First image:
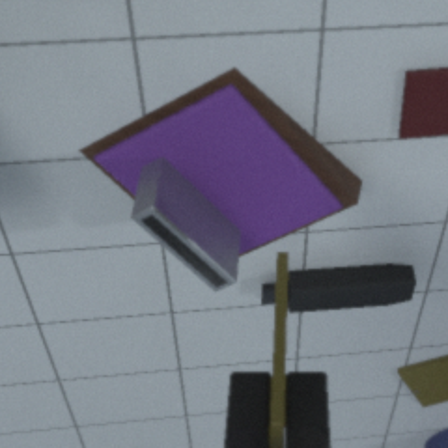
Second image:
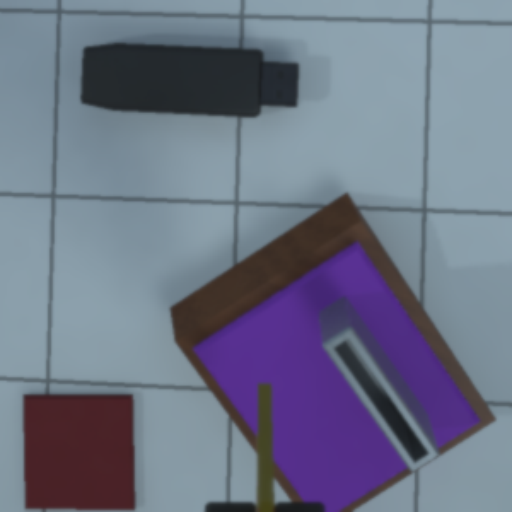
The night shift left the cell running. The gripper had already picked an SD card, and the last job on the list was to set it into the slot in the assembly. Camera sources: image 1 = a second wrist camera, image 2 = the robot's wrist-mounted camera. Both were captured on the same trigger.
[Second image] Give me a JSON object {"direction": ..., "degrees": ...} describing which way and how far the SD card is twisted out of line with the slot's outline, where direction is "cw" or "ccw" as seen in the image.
{"direction": "cw", "degrees": 35}
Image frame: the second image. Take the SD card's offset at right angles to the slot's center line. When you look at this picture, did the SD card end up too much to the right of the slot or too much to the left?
left
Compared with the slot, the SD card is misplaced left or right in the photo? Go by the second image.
Left
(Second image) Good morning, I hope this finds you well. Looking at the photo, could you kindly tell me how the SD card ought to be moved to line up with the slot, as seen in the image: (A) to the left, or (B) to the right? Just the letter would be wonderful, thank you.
B
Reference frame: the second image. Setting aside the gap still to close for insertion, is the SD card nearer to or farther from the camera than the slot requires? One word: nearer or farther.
farther
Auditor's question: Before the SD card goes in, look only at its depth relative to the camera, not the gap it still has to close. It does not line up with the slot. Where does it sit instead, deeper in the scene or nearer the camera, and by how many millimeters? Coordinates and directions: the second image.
Deeper in the scene, 0.7 mm
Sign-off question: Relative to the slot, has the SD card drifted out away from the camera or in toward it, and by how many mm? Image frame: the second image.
Out away from the camera, 0.7 mm
